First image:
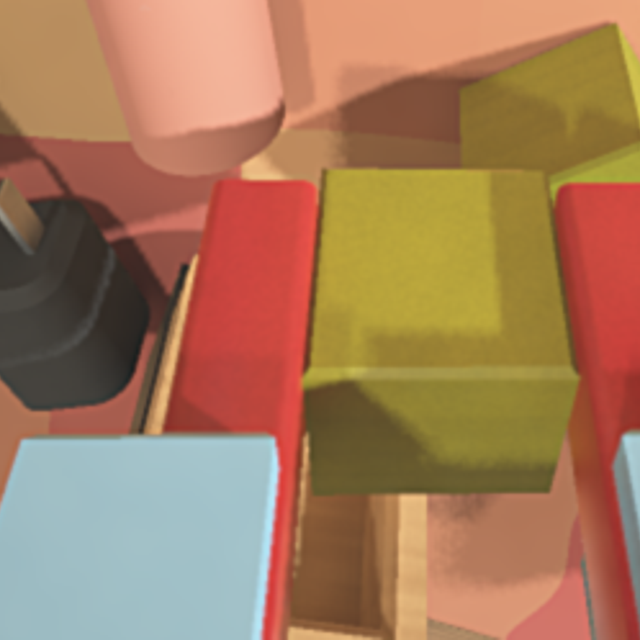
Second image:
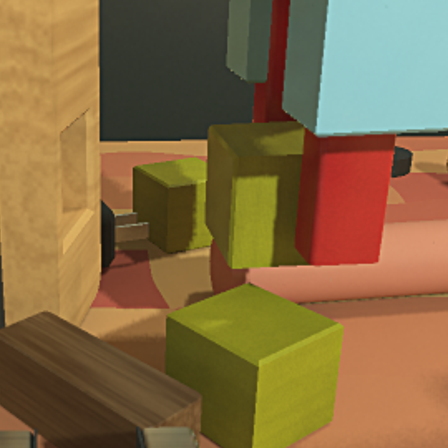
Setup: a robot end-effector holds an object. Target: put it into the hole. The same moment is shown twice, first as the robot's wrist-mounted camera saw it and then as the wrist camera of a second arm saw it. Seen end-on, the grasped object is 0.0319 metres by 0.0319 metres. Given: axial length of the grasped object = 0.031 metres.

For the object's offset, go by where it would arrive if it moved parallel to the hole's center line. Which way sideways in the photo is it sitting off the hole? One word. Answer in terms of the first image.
right
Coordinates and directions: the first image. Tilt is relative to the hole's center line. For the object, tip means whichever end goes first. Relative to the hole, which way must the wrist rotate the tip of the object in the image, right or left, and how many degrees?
Left, 19 degrees
